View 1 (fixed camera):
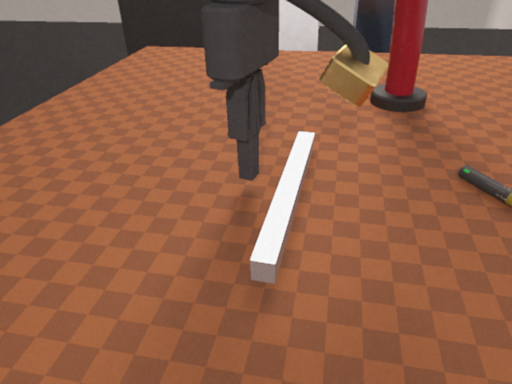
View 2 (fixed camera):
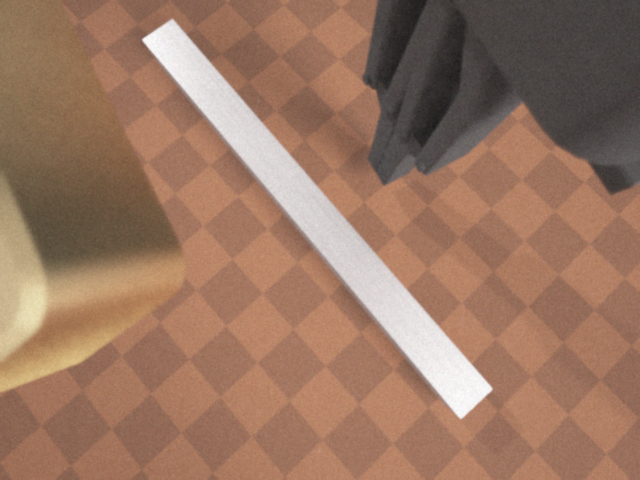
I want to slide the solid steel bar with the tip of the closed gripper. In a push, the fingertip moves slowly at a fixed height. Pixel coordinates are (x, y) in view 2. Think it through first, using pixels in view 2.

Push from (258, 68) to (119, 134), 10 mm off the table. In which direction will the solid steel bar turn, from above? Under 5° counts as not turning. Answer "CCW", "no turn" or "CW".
Center of mass: (303, 205)
Looking along the push, its line passes 86 mm right of the center of mass.
Pushing on the right turns it counterclockwise.
Answer: CCW
